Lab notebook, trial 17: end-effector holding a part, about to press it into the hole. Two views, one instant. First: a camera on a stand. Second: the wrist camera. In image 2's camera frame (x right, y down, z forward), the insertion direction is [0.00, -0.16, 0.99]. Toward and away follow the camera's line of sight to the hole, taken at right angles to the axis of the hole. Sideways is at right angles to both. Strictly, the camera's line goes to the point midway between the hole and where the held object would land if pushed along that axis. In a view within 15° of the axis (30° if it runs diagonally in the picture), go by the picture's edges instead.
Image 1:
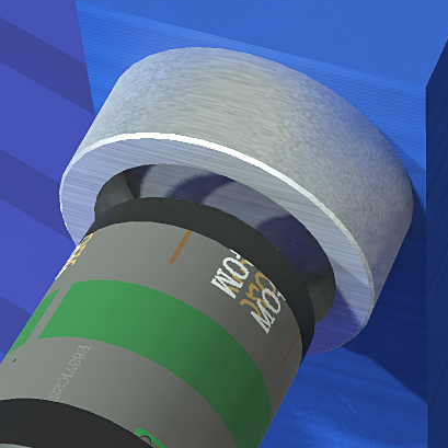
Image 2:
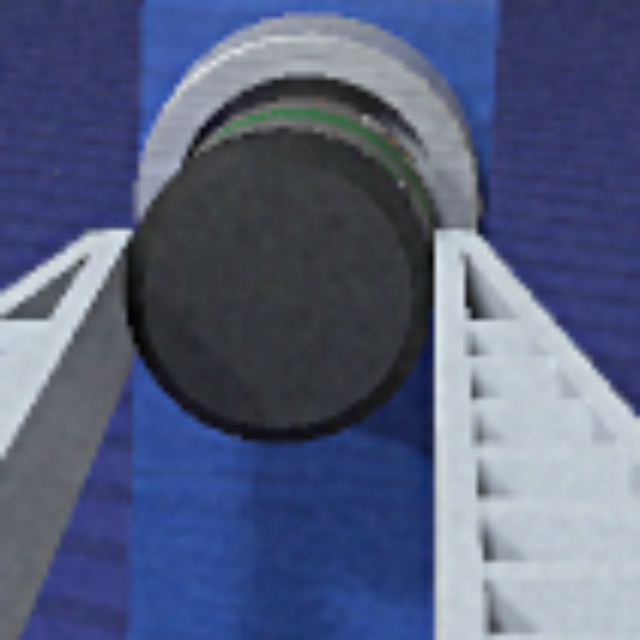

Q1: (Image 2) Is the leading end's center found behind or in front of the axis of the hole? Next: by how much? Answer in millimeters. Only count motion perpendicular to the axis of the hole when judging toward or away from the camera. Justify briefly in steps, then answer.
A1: Image 2: leading end at (305, 221), hole at (307, 204)
Image 1: leading end at (205, 279), hole at (214, 252)
Let g be the gap along the axis, d the offset away from image 2's camera, and s the offset to the right in image 2
s ≈ 0.2 mm
In image 2 it looks 1.8 mm out along the axis: 0.27 g + 0.96 d = 1.8
In image 1 it looks 3.1 mm out along the axis: 0.83 g + 0.54 d - 0.09 s = 3.1
Solving: g = 3.1 mm, d = 1.0 mm
=> 1.0 mm behind
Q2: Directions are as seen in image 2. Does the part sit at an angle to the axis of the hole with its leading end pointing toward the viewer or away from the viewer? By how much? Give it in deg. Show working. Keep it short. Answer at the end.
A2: Leading end at (305, 221)
30 mm back along its center line: (285, 273)
If it were straight, that would be at (285, 309)
The difference has a component of 35.1 px toward the viewer
At about 10.32 px/mm, that's 35.1 / 10.32 = 3.4 mm
Its tail end leans asin(3.4 / 30) = 7° that way, so its leading end points away from the viewer
=> 7° away
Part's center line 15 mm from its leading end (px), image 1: (150, 374)
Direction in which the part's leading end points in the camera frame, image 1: [0.28, -0.63, 0.72]
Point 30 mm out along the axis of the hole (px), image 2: (287, 288)
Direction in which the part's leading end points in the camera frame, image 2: [0.00, -0.05, 1.00]
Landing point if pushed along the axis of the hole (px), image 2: (307, 213)
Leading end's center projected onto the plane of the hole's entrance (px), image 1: (215, 258)
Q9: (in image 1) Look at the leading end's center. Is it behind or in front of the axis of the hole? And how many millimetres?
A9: 1.0 mm behind
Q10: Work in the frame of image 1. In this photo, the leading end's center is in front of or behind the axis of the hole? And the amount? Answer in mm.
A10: 1.0 mm behind
